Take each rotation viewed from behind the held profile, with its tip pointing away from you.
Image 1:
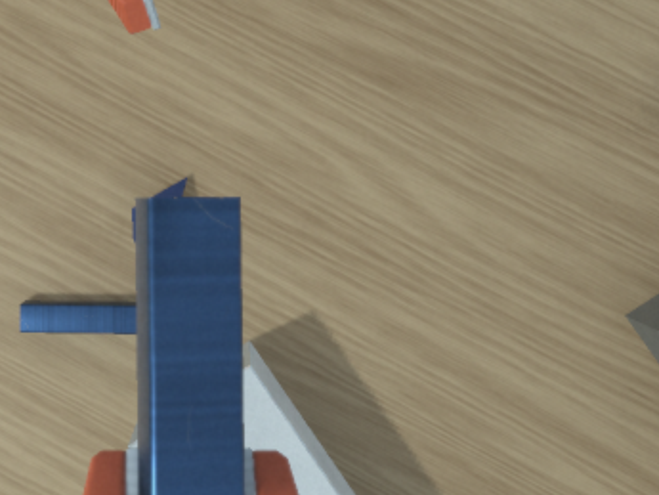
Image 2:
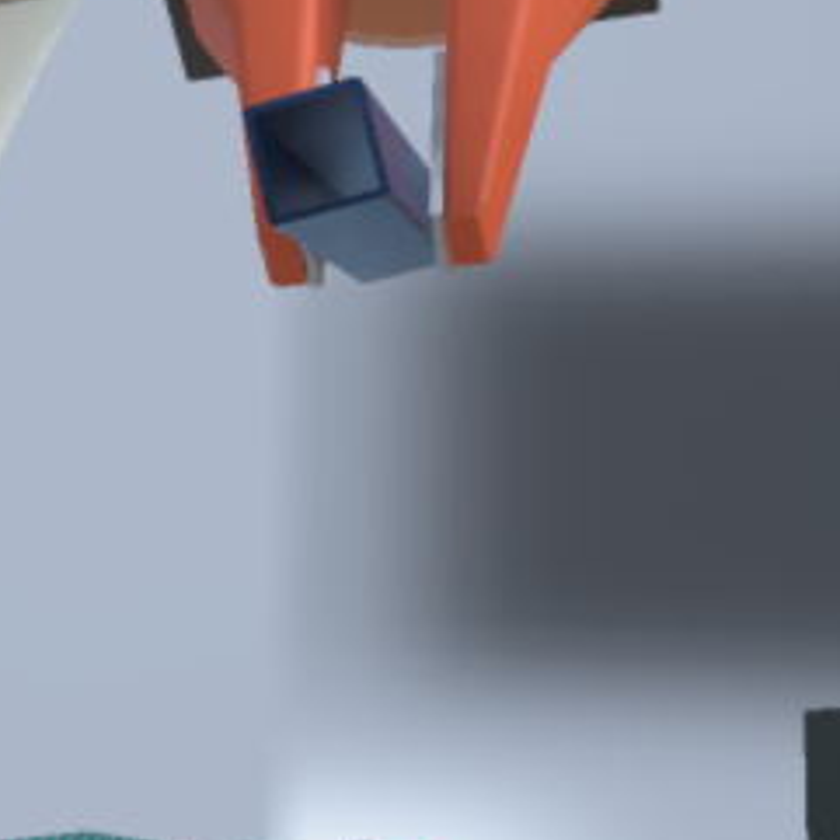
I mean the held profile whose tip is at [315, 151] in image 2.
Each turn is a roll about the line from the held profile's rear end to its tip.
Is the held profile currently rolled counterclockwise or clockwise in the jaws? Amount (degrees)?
clockwise, 8 deg
